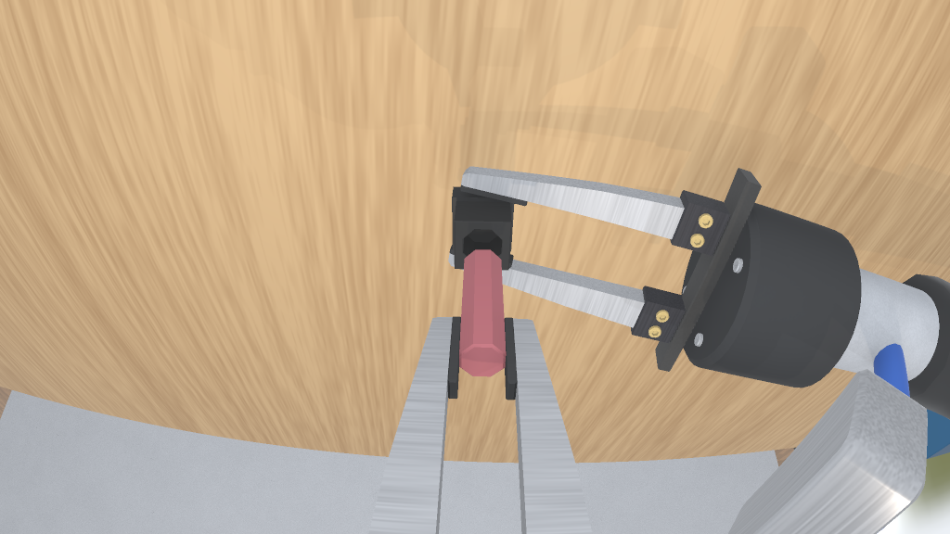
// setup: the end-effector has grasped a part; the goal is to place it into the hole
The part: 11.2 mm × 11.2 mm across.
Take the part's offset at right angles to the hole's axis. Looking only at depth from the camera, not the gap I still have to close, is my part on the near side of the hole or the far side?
It's on the near side.
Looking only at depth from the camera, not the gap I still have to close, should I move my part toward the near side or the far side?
Toward the far side.
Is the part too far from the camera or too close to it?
Too close to the camera, by 2.4 mm.
